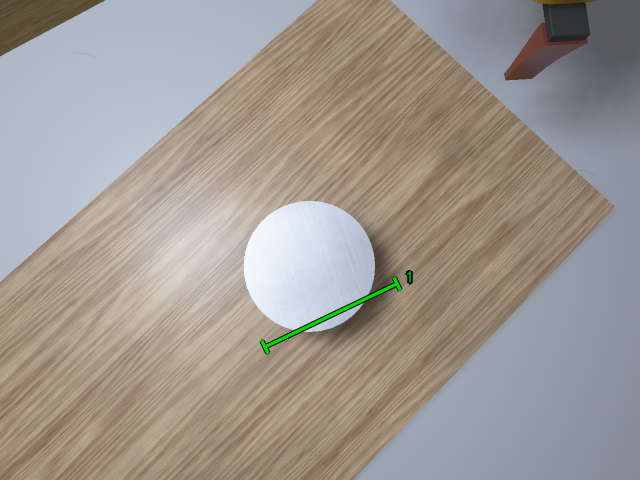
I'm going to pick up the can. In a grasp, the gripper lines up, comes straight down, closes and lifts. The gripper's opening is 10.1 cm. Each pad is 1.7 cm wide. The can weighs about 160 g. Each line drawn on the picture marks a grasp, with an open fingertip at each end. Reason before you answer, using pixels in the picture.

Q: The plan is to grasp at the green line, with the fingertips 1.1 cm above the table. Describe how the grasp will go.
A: Open fingertips: (264, 346) and (397, 283)
Way in: clear.
The fingers overlap it by 2.4 cm from their tips.
They meet a corner or a slope.
That's too steep for friction to hold.
Answer: It slips out as the fingers close.
